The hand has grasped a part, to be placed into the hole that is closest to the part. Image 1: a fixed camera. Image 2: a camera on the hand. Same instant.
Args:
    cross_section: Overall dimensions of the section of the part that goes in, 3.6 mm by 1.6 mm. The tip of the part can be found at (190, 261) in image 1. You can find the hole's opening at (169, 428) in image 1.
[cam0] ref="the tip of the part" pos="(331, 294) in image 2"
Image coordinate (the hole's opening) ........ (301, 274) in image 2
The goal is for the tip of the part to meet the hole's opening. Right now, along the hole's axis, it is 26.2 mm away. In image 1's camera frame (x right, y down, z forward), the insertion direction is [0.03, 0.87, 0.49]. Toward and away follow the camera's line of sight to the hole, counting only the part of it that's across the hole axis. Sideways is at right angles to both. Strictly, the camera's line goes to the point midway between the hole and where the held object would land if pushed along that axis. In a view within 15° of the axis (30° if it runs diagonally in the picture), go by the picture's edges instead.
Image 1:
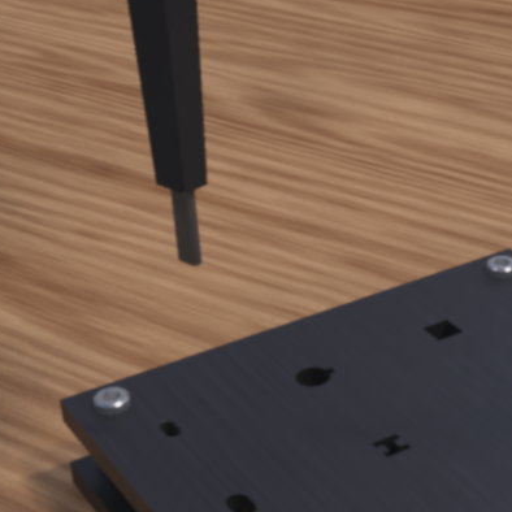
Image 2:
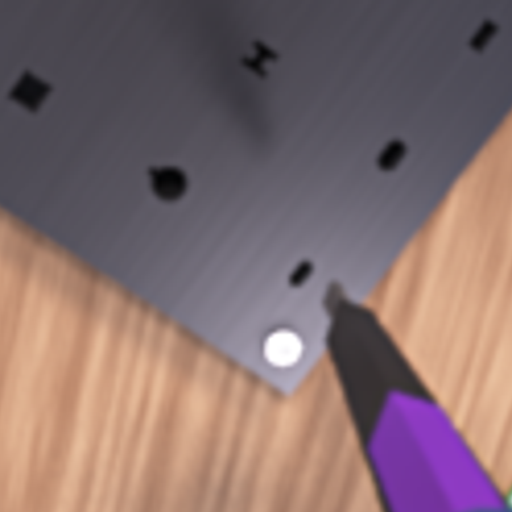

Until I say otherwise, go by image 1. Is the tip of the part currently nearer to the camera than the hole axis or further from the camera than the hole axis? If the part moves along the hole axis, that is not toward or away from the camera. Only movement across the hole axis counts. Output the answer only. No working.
Nearer
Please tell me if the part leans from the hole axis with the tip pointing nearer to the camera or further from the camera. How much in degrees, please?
0°
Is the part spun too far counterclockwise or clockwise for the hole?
Counterclockwise
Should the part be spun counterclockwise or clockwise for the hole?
Clockwise
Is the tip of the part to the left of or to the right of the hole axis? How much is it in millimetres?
5 mm right
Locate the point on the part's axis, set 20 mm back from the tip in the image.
(174, 111)
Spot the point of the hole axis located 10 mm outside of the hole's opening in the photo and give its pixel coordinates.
(161, 364)
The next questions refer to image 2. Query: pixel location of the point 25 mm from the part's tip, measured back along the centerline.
(372, 372)
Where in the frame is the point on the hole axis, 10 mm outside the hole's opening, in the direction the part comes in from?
(312, 297)
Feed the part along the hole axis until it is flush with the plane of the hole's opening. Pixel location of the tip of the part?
(299, 233)
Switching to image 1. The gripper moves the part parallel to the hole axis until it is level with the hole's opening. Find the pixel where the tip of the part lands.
(208, 435)
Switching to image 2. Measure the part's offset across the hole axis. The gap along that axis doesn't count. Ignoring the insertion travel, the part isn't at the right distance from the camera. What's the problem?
It's too close to the camera.
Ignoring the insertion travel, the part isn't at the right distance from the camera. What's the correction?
Move it farther from the camera.
